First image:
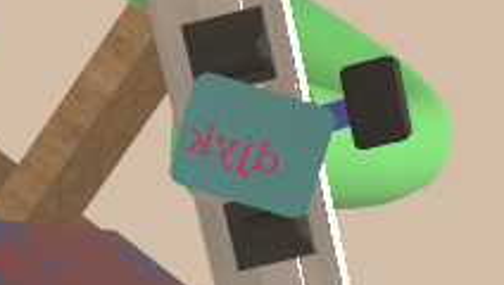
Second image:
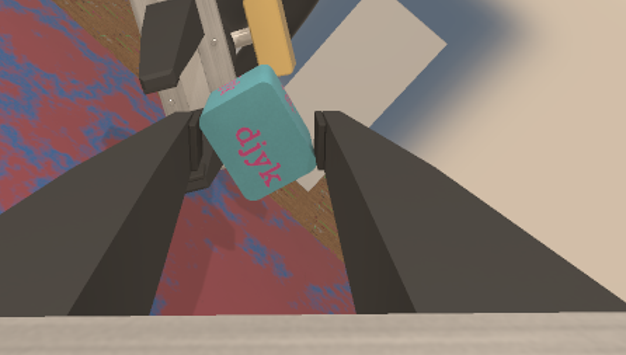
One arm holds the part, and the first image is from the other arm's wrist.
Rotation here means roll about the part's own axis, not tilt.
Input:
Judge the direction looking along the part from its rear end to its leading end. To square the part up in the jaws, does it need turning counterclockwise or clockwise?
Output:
clockwise

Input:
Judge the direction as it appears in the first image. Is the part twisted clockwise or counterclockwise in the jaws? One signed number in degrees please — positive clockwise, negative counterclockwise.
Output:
30

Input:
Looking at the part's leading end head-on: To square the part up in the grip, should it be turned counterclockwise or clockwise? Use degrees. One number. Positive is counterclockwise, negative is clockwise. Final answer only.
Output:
30
